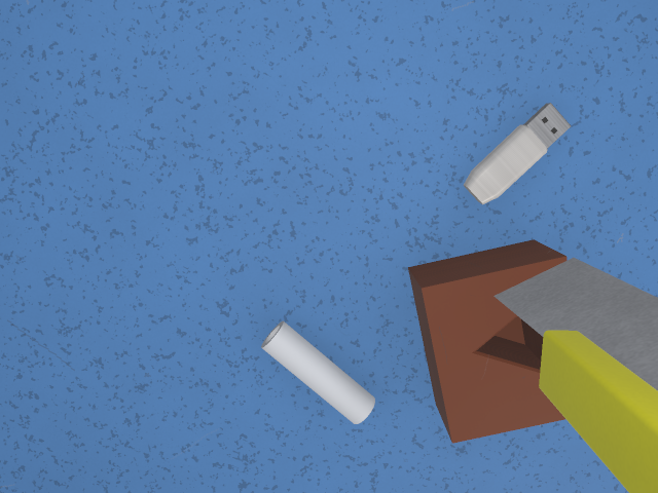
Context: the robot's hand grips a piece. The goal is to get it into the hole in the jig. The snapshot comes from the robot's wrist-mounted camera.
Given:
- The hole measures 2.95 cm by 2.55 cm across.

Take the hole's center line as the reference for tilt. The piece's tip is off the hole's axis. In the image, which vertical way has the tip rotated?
Up

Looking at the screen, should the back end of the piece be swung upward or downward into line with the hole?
upward

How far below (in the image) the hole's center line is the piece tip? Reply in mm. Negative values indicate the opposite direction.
-22

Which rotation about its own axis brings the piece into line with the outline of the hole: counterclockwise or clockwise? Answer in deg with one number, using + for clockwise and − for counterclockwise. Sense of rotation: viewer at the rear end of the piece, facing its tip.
-17

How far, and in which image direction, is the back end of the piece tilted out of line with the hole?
4° to the right
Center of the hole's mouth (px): (524, 341)
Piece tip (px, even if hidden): (541, 297)
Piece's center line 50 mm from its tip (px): (640, 365)
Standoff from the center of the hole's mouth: 19 mm
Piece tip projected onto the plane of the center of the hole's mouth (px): (520, 281)
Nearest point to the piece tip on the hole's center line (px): (545, 363)
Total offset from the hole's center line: 22 mm
